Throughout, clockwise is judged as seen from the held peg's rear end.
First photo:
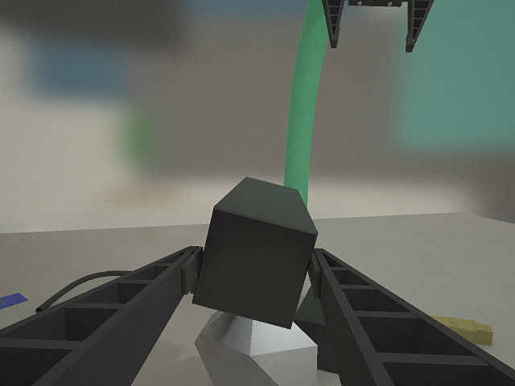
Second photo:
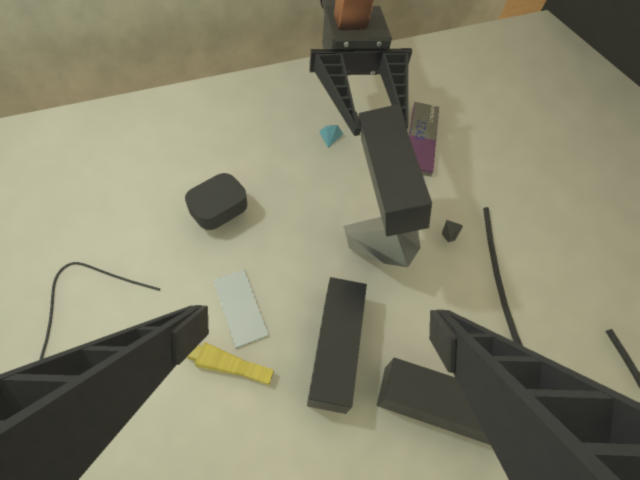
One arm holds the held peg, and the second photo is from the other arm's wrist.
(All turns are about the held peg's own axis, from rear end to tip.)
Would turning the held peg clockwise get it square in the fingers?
no
